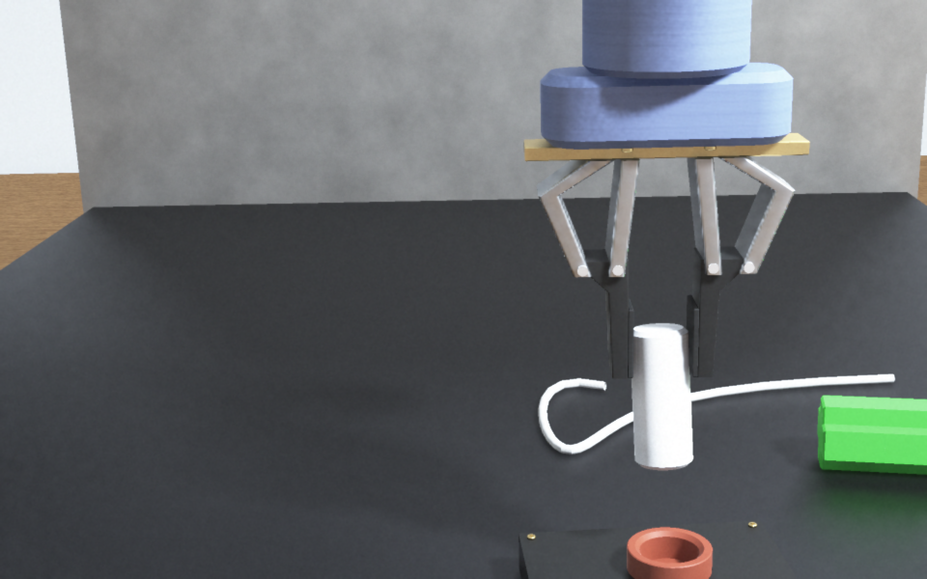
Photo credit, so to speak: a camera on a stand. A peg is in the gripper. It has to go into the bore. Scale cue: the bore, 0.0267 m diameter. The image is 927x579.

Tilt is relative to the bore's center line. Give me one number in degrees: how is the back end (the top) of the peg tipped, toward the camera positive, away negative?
-7°

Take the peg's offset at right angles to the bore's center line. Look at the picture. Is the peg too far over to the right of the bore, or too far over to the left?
left

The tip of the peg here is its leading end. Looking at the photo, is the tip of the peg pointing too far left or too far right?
It's pointing too far right.

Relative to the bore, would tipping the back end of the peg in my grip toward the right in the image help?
Yes

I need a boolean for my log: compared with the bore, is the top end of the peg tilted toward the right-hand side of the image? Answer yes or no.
no

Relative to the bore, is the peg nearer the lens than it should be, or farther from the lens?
Farther

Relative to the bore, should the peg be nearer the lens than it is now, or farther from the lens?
Nearer
